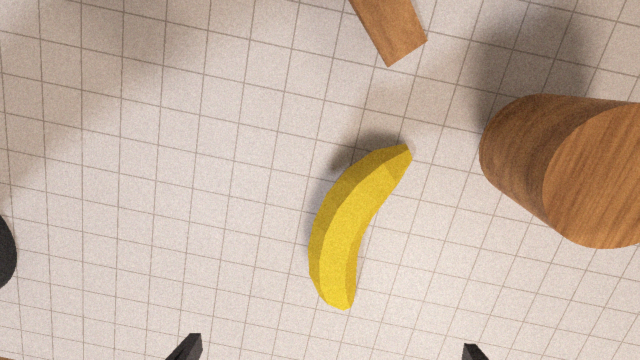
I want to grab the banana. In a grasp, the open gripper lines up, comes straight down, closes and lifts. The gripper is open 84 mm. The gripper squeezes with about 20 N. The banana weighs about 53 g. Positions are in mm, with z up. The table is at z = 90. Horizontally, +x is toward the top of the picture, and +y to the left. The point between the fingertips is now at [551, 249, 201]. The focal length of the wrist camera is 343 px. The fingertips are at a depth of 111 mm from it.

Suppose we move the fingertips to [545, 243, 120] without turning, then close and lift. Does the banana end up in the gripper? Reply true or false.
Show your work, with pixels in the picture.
Open fingertips: [267, 241] and [418, 245]
Their height above the table: 30 mm
Way in: clear.
Between the pads: nothing. They close 3 mm short of it.
Answer: false
